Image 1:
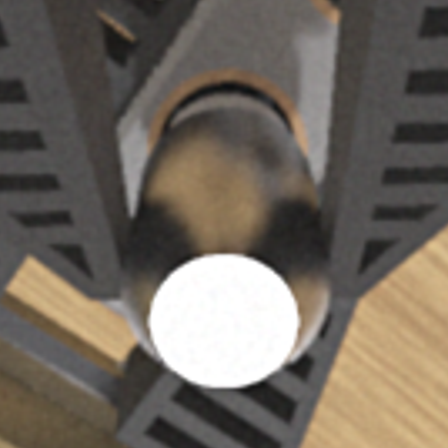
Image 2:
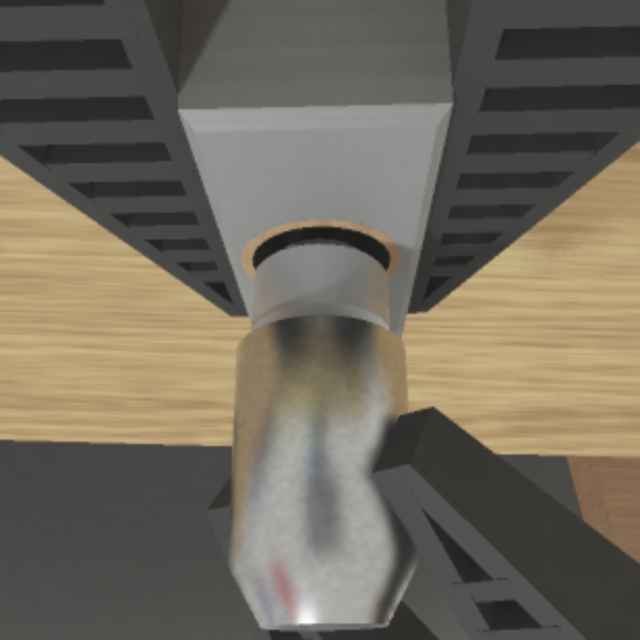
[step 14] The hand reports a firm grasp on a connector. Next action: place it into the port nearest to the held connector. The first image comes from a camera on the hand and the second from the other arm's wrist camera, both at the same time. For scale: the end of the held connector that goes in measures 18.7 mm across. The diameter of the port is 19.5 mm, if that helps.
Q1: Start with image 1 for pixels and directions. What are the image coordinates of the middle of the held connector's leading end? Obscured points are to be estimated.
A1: [227, 157]
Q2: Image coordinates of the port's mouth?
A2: [227, 153]
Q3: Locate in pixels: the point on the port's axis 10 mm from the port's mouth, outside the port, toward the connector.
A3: [231, 174]
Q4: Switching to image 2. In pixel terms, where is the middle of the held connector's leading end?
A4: [320, 266]
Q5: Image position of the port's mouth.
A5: [321, 262]
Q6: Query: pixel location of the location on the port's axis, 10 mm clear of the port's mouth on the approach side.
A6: [322, 328]
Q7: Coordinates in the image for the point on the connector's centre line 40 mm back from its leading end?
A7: [323, 552]
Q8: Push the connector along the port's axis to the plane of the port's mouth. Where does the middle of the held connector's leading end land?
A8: [320, 262]
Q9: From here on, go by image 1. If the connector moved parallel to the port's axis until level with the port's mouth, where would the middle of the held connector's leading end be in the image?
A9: [227, 155]
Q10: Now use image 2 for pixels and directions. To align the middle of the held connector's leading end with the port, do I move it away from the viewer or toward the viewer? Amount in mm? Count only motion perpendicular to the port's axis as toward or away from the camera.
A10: 0 mm
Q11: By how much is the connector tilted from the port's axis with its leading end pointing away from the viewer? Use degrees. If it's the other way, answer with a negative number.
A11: 5.6
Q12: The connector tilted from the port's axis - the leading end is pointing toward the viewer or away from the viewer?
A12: Away
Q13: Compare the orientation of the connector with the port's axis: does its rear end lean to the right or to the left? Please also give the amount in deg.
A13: 0.0°
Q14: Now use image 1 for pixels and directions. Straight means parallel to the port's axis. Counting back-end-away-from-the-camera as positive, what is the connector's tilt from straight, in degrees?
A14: 3.6 degrees
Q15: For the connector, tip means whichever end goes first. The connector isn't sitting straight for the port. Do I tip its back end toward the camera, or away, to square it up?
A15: Toward
